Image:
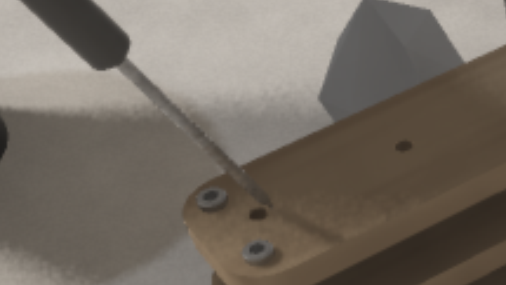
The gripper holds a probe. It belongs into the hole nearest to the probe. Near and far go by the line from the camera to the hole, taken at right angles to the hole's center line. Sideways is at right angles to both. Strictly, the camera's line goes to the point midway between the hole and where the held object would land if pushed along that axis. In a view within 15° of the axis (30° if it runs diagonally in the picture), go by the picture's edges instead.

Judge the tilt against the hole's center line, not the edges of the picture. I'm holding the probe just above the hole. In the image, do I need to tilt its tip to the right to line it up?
No
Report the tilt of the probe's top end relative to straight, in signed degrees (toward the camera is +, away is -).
+10°
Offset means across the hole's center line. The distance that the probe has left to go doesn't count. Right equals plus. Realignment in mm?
-2.3 mm
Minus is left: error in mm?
2.3 mm
